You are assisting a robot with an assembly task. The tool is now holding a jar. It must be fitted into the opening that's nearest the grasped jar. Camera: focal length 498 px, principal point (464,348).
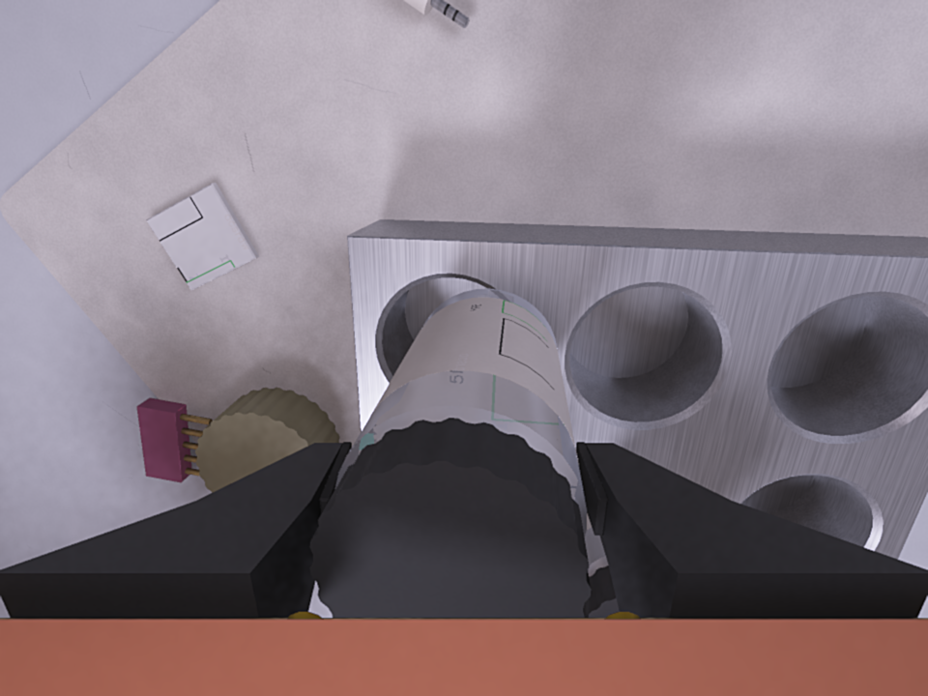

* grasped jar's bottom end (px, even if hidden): (486,354)
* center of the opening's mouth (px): (450,349)
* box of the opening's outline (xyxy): [380, 279, 522, 412]
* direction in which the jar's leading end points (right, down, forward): [0.11, -0.35, 0.93]
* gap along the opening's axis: 11.3 mm
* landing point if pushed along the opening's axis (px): (489,342)
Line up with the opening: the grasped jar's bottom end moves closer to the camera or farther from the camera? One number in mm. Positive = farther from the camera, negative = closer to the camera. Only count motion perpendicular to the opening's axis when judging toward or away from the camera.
6.4
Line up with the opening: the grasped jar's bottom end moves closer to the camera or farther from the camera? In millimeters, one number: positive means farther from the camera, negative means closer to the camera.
6.4
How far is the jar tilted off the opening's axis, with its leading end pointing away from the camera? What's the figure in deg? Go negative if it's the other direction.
1
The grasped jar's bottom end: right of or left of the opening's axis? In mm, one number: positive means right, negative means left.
12.3
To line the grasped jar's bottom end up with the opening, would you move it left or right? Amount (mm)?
12.3 mm left
